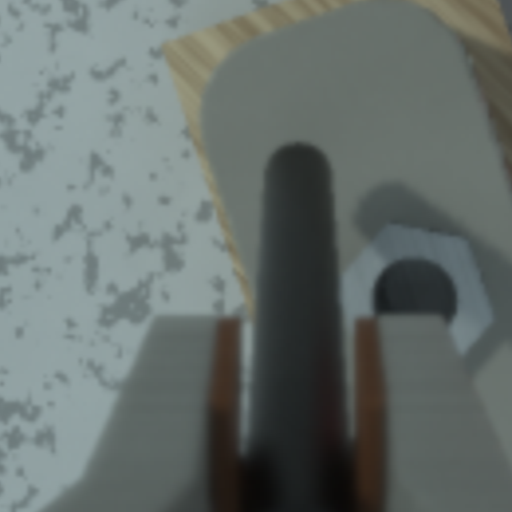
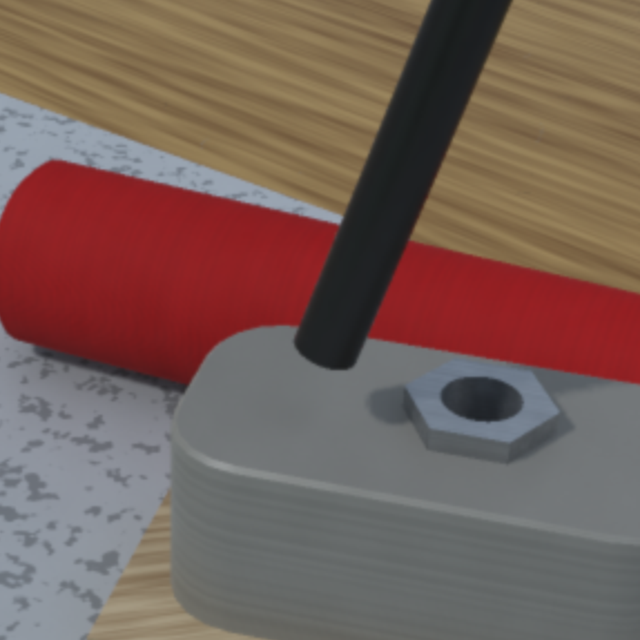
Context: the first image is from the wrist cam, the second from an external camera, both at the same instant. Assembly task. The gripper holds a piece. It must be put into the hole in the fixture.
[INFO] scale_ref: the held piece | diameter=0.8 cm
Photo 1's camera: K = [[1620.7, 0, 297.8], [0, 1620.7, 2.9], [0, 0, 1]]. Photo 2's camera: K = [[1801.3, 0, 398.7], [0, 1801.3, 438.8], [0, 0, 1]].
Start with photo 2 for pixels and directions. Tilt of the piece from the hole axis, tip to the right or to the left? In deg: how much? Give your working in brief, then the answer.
Tip at [325, 349]
30 mm back along its center line: [415, 133]
If it were straight, that would be at [338, 116]
The difference has a component of 78.1 px to the right
At about 9.11 px/mm, that's 78.1 / 9.11 = 8.6 mm
Its back end leans asin(8.6 / 30) = 17° that way, so its tip points to the left
=> left, 17°

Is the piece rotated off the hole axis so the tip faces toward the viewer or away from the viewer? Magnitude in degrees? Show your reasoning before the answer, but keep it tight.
If it were straight, the piece would be seen about 59° from end-on
It's seen about 59° from end-on
Its back end leans 59 - 59 = 0°
=> 0°

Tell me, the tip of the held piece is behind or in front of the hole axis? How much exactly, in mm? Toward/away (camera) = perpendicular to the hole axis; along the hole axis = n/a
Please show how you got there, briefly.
Tip at [325, 349], hole at [481, 398]
Gap along the axis ≈ 7.8 mm
Pushed straight in, it lands at [322, 404]
Its miss has a component of 19.5 px toward the viewer
Scale that way ≈ 4.44 px/mm
Offset = 19.5 / 4.44 = 4.4 mm
=> in front, 4.4 mm

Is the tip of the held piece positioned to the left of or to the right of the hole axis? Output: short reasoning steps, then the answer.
Tip at [325, 349], hole at [481, 398]
Gap along the axis ≈ 7.8 mm
Pushed straight in, it lands at [322, 404]
Its miss has a component of 158.5 px to the left
Scale that way ≈ 8.18 px/mm
Offset = 158.5 / 8.18 = 19.4 mm
=> left
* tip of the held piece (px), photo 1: [298, 175]
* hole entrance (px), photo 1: [414, 300]
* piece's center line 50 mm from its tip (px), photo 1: [298, 341]
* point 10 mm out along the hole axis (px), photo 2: [489, 329]
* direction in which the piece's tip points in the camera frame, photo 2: [-0.35, 0.77, 0.54]
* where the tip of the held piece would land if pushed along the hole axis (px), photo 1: [307, 173]
